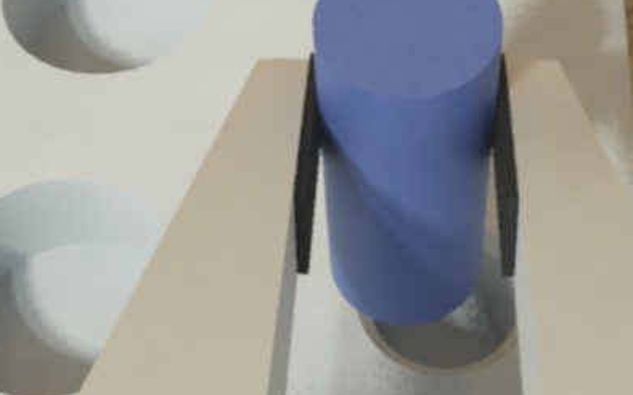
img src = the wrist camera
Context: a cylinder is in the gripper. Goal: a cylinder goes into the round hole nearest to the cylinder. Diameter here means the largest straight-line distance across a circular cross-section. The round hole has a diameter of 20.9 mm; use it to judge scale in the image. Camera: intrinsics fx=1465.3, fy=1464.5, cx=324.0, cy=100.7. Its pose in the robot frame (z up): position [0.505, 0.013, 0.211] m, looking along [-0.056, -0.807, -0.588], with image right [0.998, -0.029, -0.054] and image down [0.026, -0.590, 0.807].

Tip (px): (405, 257)
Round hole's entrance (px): (443, 294)
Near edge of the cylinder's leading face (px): (402, 325)
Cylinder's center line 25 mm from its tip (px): (406, 154)
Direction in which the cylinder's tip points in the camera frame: [0.04, 0.59, 0.81]
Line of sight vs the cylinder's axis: 30°
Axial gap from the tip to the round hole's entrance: 9.3 mm
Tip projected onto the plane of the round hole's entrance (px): (405, 291)
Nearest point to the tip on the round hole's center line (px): (445, 261)
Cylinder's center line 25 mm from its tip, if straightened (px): (406, 154)

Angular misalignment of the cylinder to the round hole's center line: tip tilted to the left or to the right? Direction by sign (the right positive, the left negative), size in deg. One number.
0

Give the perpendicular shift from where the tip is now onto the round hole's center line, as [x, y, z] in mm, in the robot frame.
[5.4, 0.1, 0.3]

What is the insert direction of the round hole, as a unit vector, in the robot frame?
[0.01, -1.00, 0.00]

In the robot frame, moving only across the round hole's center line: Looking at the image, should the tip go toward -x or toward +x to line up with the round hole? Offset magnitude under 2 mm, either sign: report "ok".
+x

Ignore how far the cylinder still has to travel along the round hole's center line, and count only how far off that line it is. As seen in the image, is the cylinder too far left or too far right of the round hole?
Too far left

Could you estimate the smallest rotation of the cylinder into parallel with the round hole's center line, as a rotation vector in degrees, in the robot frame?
[0, 0, 0]
